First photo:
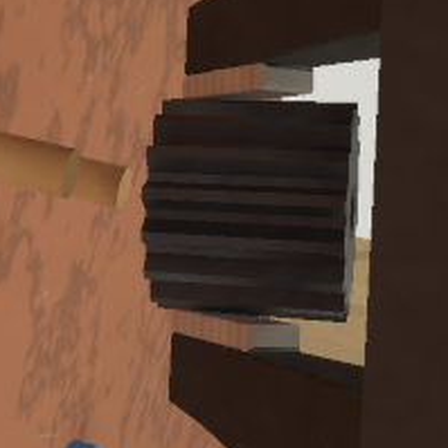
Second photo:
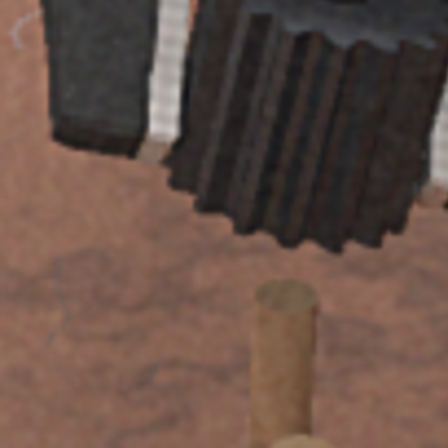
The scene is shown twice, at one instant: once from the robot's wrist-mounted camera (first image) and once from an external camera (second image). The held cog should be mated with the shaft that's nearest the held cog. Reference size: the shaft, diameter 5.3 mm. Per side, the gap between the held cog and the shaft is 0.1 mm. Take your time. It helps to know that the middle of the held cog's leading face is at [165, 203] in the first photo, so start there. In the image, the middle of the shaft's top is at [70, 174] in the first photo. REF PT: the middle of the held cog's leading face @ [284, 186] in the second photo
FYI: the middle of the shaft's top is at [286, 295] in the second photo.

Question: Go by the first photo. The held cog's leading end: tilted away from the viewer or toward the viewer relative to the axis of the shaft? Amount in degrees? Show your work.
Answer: If it were straight, the held cog would be seen about 78° from end-on
It's seen about 78° from end-on
Its tail end leans 78 - 78 = 0°
Answer: 0°
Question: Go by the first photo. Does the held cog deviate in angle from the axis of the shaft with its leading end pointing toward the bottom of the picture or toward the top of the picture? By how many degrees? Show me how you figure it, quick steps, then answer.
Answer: Leading end at [165, 203]
10 mm back along its center line: [268, 208]
If it were straight, that would be at [266, 227]
The difference has a component of 19.5 px toward the top of the picture
At about 10.45 px/mm, that's 19.5 / 10.45 = 1.9 mm
Its tail end leans asin(1.9 / 10) = 11° that way, so its leading end points toward the bottom of the picture
Answer: Down, 11°
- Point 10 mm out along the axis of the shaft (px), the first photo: [165, 197]
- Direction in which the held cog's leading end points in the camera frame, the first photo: [-0.95, -0.05, 0.31]
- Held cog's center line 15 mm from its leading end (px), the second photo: [328, 20]
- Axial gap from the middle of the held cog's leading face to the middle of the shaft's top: 10.1 mm
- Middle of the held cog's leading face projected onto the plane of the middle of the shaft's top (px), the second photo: [279, 295]
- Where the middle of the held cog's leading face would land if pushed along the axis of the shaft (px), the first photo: [69, 179]
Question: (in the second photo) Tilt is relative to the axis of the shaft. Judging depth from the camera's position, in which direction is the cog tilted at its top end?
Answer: Away from the camera's position
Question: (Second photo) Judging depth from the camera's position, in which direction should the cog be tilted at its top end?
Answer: Toward the camera's position
